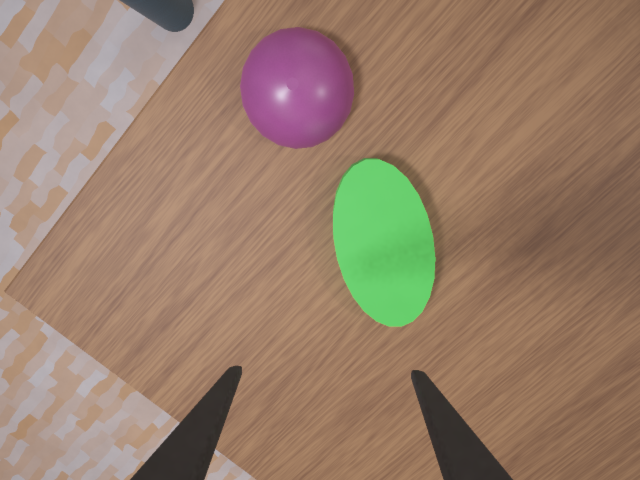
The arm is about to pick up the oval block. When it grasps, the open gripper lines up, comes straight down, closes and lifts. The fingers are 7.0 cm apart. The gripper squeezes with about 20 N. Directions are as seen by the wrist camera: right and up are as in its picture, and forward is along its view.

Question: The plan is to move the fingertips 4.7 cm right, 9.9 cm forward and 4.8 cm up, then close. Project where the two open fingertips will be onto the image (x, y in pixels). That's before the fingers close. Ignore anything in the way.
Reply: (341, 249) and (447, 251)

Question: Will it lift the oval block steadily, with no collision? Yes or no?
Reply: No
